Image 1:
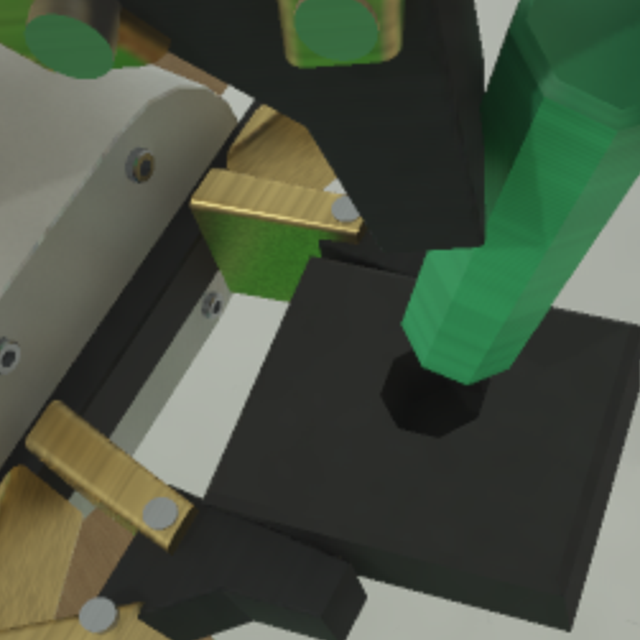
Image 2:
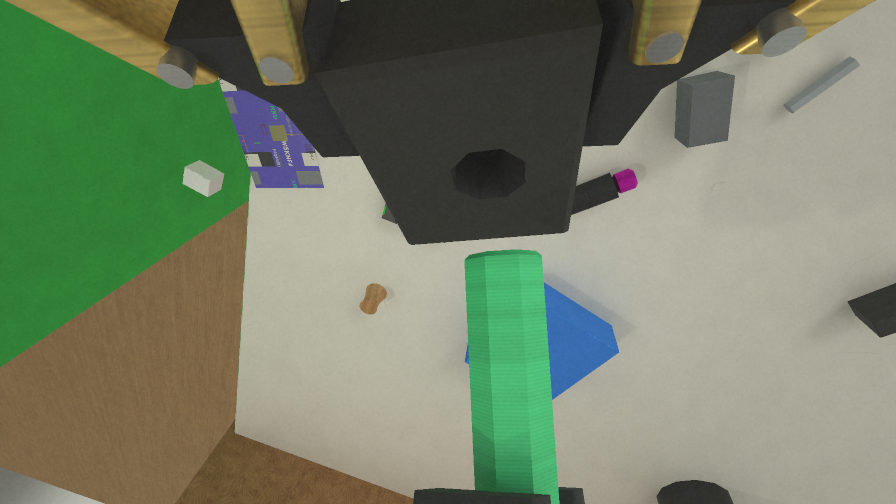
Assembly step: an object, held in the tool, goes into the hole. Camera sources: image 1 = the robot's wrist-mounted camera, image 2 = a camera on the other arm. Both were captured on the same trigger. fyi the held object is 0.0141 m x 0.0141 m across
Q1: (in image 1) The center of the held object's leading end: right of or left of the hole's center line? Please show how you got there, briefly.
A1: Tip at (461, 330), hole at (435, 388)
Gap along the axis ≈ 14.5 mm
Pushed straight in, it lands at (477, 386)
Its miss has a component of 40.5 px right
Scale that way ≈ 7.25 px/mm
Offset = 40.5 / 7.25 = 5.6 mm
Final answer: Right
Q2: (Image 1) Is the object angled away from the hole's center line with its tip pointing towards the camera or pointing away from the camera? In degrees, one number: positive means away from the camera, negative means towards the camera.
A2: 13
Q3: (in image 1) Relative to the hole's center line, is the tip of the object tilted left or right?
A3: Left
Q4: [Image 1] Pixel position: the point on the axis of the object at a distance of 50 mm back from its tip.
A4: (596, 61)
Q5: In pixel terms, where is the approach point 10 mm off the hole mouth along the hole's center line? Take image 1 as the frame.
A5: (421, 351)
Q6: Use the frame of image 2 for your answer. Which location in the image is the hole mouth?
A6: (488, 176)
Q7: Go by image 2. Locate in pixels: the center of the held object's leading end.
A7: (502, 254)
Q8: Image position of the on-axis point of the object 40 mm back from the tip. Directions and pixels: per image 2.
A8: (515, 477)
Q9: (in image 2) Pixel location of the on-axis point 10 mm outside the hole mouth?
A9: (490, 218)
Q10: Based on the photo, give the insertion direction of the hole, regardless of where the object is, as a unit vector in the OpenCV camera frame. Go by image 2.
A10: [0.02, -0.88, 0.48]
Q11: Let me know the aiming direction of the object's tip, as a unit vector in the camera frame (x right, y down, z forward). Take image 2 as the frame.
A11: [-0.04, -0.99, 0.12]
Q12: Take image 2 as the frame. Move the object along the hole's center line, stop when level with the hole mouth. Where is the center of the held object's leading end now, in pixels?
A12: (499, 193)
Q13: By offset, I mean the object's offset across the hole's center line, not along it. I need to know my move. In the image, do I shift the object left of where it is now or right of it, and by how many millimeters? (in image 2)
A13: Left of it, 2.0 mm
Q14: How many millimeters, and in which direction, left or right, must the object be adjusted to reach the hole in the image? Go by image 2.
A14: 2.0 mm, left
